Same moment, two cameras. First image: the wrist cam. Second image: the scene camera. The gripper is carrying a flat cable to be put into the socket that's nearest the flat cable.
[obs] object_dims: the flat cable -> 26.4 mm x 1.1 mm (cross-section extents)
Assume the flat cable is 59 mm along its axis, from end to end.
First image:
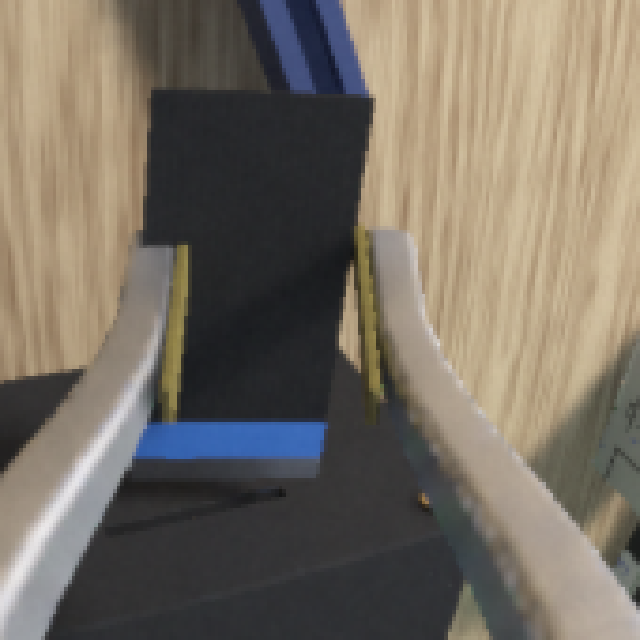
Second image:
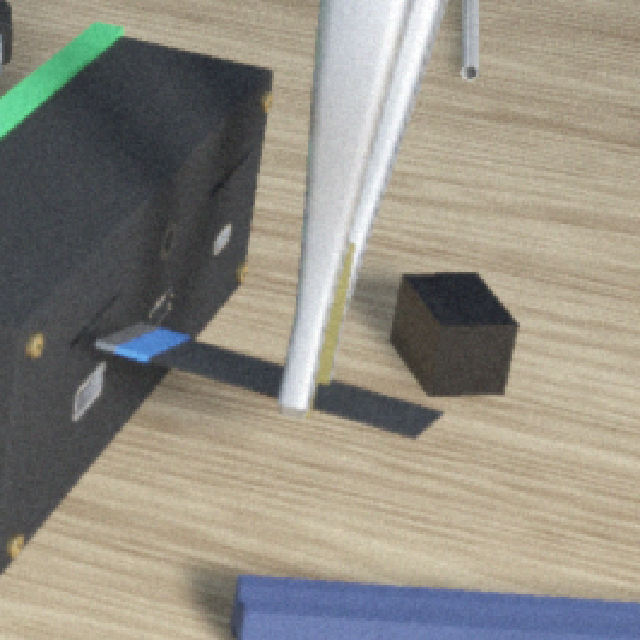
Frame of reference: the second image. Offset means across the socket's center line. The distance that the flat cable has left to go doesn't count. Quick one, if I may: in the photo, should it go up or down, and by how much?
Up, 1.8 mm
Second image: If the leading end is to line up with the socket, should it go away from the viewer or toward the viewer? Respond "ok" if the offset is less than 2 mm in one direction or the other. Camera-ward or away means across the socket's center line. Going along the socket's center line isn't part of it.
away
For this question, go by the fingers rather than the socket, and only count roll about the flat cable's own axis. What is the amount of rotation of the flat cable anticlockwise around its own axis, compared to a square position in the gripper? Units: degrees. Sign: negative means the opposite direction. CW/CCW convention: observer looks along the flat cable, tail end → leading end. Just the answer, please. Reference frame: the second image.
+8
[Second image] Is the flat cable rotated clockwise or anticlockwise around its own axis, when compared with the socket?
clockwise
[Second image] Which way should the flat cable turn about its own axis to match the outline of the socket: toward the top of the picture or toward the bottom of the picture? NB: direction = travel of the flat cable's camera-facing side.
down
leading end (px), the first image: [223, 476]
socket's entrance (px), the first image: [196, 511]
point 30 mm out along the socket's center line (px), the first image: [213, 343]
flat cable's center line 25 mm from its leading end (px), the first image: [239, 333]
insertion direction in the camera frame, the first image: [-0.09, 0.88, 0.47]
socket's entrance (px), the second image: [97, 318]
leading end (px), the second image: [118, 334]
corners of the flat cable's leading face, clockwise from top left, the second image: [96, 340], [140, 322], [139, 328], [95, 346]
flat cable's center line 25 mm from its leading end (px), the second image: [246, 371]
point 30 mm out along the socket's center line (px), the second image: [249, 360]
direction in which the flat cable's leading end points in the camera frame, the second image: [-0.88, -0.26, 0.40]
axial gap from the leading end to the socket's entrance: 5.8 mm
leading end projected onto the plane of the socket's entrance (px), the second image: [90, 326]
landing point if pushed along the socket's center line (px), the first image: [220, 505]
